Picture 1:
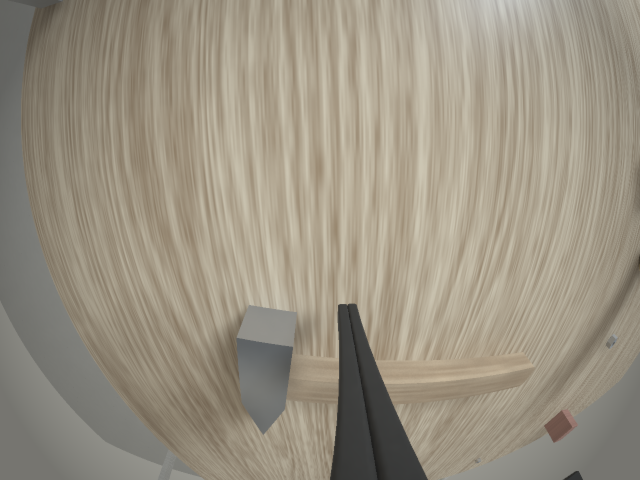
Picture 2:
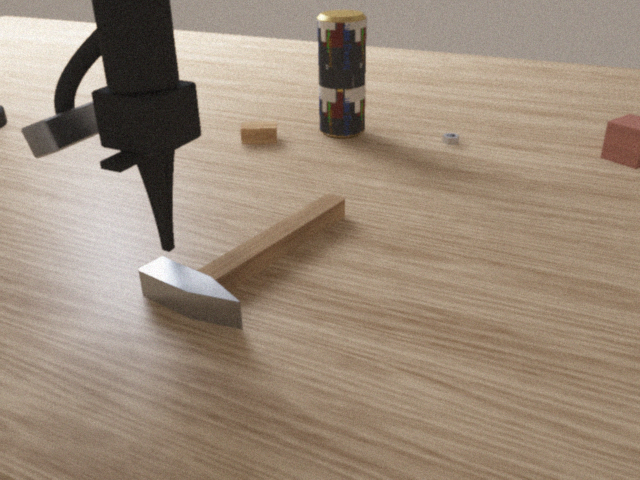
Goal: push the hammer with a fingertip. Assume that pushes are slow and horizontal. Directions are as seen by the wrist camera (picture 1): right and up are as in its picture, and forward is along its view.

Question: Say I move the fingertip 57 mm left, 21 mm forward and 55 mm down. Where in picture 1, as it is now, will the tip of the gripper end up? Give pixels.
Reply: (231, 392)

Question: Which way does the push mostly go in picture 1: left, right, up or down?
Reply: left

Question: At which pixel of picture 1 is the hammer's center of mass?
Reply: (287, 377)

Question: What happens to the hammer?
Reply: It slides, and turns counterclockwise by about 40° (seen from above).

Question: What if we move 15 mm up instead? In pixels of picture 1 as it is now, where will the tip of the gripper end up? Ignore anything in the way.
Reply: (348, 271)

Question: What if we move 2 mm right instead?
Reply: (351, 310)
